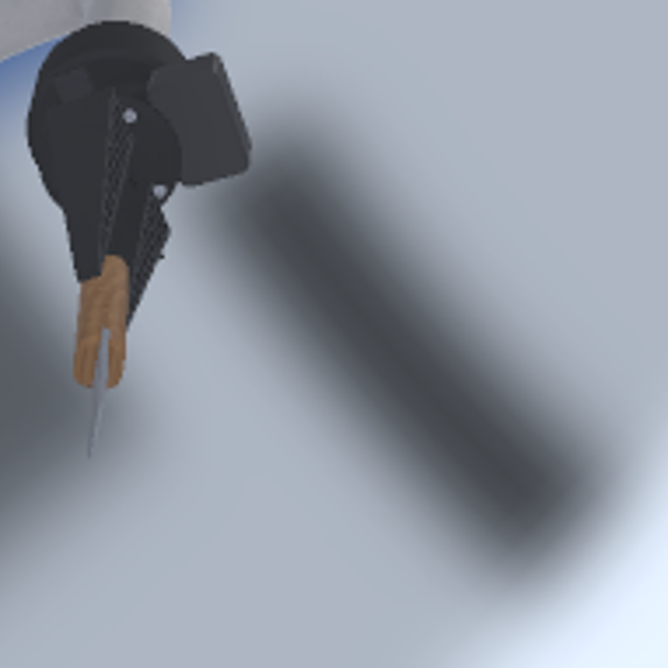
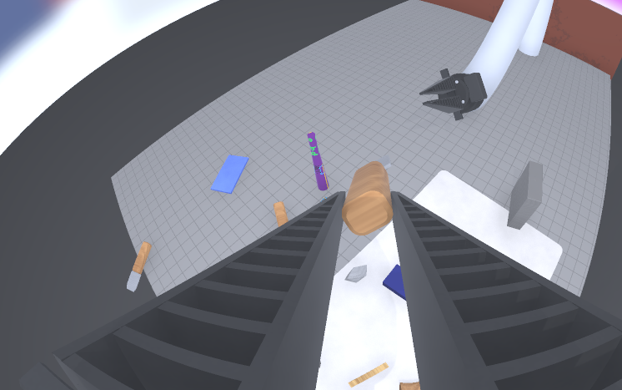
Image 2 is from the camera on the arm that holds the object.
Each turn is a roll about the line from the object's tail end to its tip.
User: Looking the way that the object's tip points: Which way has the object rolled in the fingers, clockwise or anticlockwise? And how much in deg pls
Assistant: Anticlockwise, 31°
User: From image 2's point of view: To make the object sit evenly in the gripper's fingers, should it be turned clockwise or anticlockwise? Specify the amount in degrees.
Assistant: Clockwise, 31°
